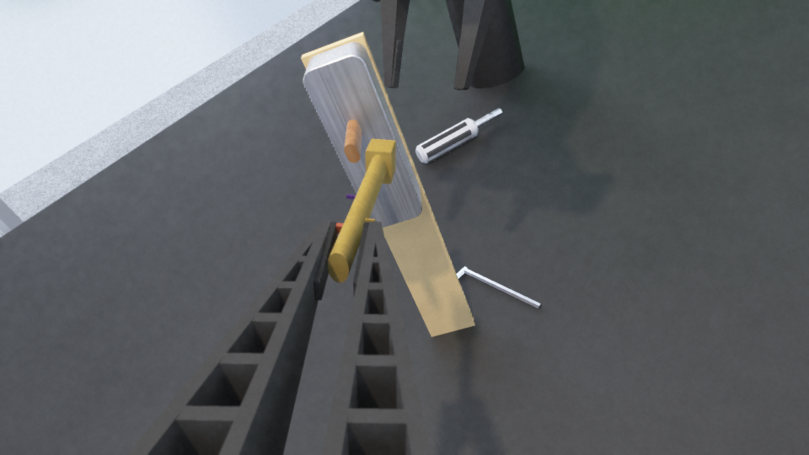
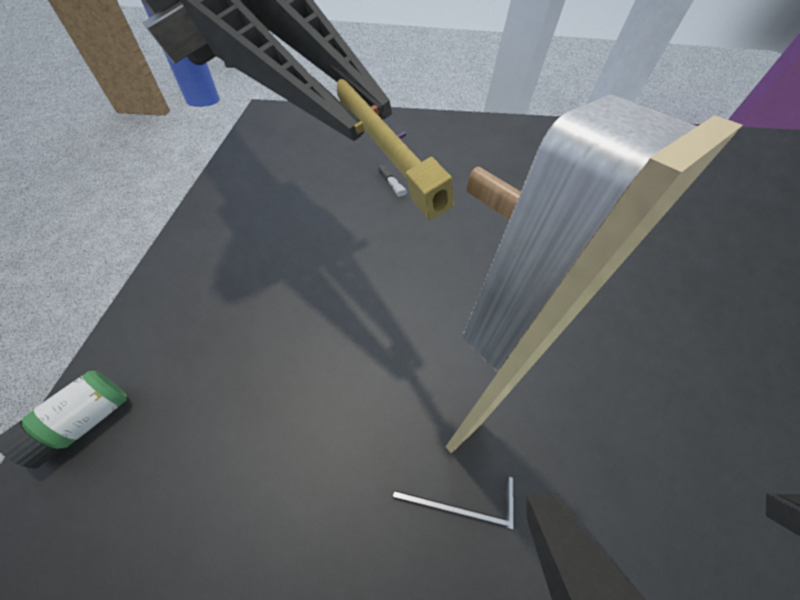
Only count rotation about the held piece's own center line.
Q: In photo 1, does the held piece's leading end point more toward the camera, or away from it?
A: away
